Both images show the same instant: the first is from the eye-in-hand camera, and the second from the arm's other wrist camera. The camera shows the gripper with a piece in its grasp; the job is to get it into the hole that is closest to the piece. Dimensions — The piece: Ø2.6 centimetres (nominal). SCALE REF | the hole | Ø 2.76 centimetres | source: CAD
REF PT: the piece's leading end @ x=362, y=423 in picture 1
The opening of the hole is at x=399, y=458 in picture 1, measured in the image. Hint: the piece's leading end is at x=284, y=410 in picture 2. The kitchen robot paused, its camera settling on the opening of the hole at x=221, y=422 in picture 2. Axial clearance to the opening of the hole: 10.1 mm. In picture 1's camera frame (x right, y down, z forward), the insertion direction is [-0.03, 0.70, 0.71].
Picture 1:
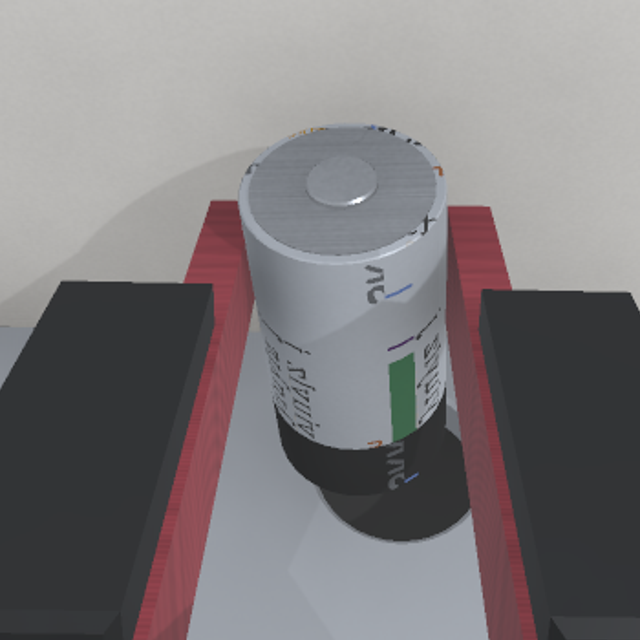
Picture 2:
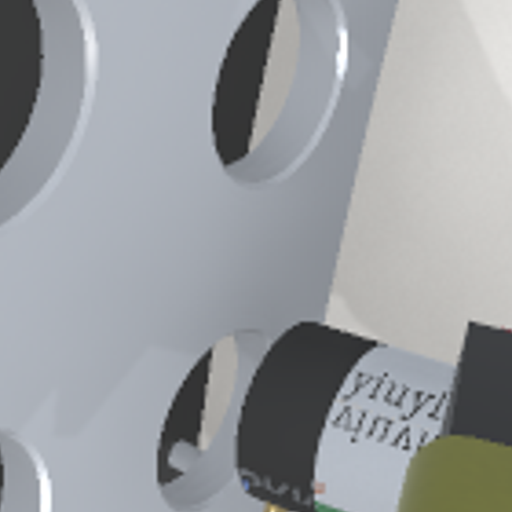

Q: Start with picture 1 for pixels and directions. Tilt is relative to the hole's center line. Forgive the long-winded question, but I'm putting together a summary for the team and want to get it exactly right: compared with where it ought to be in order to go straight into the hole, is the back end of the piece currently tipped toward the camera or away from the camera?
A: Away

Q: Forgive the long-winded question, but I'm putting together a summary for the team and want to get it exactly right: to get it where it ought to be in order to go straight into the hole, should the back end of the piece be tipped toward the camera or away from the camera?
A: Toward

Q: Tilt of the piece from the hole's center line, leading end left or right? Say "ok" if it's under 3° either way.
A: Right

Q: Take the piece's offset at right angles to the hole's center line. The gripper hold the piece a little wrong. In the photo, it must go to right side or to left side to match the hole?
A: Right side

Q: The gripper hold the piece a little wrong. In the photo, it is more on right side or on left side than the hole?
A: Left side
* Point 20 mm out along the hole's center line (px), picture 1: x=405, y=389
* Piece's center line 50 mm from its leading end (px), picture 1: x=342, y=186
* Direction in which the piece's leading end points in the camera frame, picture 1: [0.04, 0.74, 0.67]
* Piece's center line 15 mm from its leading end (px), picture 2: x=379, y=442
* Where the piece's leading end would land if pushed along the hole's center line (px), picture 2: x=228, y=383
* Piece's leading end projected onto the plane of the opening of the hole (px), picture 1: x=361, y=456
